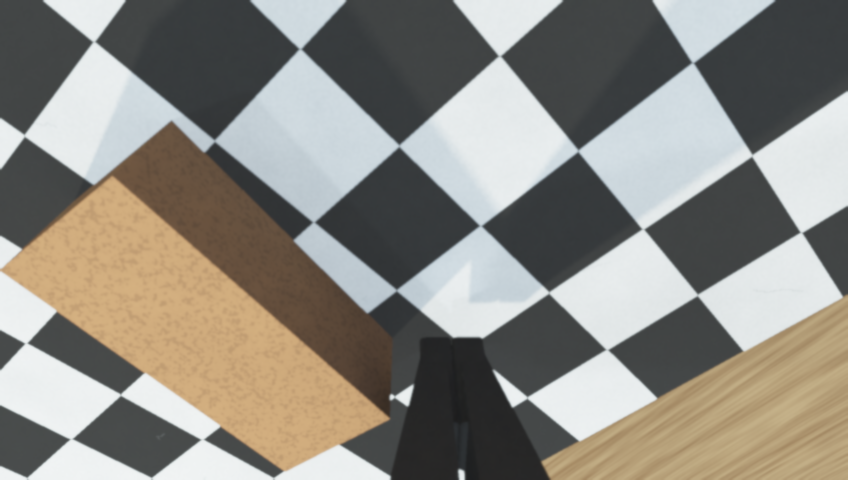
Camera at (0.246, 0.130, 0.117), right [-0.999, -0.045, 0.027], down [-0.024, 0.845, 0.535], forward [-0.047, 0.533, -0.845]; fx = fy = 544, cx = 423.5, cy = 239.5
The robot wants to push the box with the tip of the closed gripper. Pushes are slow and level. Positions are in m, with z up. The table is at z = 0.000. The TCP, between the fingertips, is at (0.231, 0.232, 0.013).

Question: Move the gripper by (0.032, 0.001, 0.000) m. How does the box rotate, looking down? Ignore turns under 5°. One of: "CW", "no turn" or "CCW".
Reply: CW

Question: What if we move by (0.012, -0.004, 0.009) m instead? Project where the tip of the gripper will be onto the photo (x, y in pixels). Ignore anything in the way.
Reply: (403, 373)
